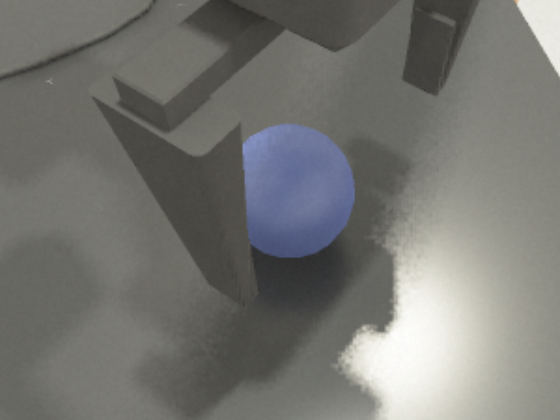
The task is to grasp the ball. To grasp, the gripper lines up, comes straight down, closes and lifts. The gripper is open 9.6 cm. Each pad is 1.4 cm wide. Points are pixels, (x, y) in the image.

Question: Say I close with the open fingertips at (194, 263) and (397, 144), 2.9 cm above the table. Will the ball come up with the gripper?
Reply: Yes
